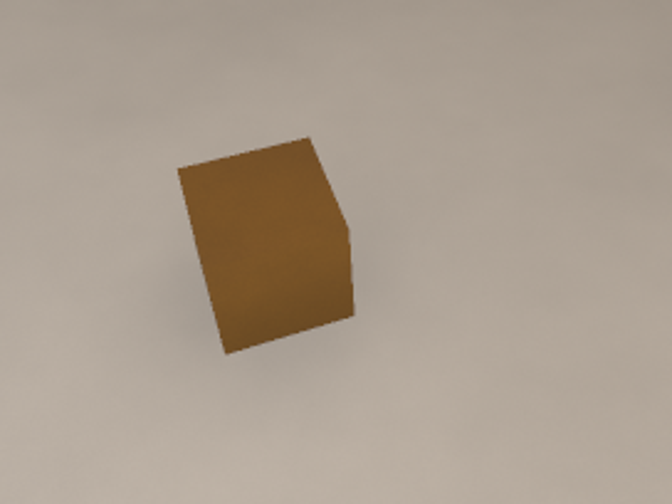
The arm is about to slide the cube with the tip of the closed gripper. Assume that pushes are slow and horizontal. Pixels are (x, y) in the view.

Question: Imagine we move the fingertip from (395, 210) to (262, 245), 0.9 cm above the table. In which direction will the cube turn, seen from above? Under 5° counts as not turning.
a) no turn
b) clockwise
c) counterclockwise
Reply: c
